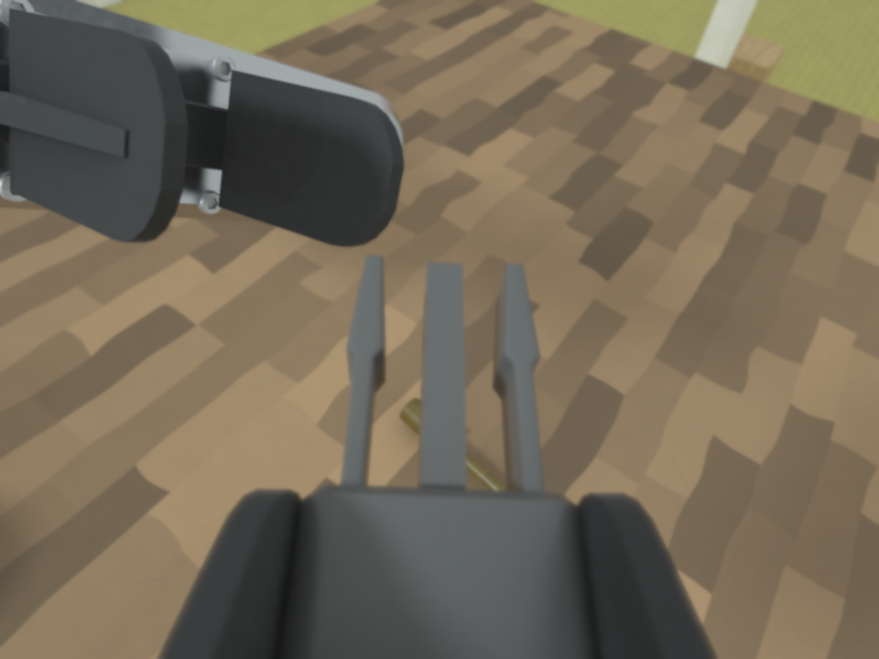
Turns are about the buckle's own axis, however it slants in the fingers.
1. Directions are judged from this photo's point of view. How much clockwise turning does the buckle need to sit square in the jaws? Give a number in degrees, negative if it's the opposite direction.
-4.4
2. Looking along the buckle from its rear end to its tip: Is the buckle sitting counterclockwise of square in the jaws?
no
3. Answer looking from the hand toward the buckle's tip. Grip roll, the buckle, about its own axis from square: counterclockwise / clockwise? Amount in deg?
4.4 deg clockwise
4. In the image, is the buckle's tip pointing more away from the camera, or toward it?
away
